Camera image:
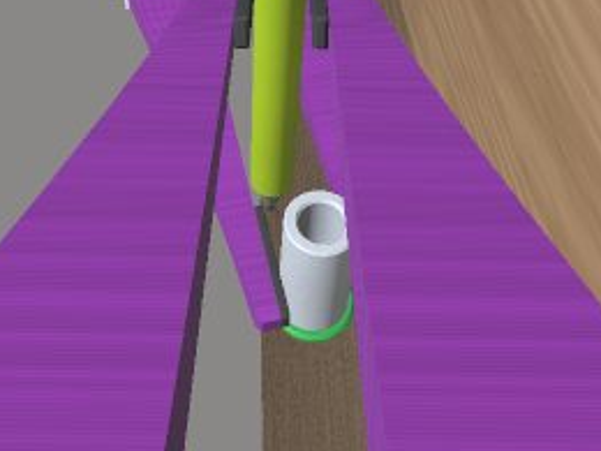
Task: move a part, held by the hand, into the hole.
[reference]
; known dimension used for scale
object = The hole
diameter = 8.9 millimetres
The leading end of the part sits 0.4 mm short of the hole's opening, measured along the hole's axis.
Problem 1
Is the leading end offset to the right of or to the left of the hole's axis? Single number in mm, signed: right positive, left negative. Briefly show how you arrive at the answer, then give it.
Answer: Leading end at (270, 209), hole at (321, 221)
Gap along the axis ≈ 0.4 mm
Pushed straight in, it lands at (270, 210)
Its miss has a component of 52.3 px left
Scale that way ≈ 5.32 px/mm
Offset = 52.3 / 5.32 = 9.8 mm
Answer: -9.8
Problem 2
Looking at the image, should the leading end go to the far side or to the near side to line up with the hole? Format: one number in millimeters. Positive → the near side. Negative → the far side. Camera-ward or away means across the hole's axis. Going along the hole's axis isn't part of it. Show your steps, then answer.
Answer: Leading end at (270, 209), hole at (321, 221)
Gap along the axis ≈ 0.4 mm
Pushed straight in, it lands at (270, 210)
Its miss has a component of 4.3 px to the far side
Scale that way ≈ 4.53 px/mm
Offset = 4.3 / 4.53 = 0.9 mm
Answer: +0.9
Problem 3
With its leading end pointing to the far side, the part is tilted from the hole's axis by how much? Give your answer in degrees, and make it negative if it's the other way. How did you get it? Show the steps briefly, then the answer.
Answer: Leading end at (270, 209)
50 mm back along its center line: (279, 26)
If it were straight, that would be at (283, 10)
The difference has a component of 15.6 px to the near side
At about 4.34 px/mm, that's 15.6 / 4.34 = 3.6 mm
Its tail end leans asin(3.6 / 50) = 4° that way, so its leading end points to the far side
Answer: +4
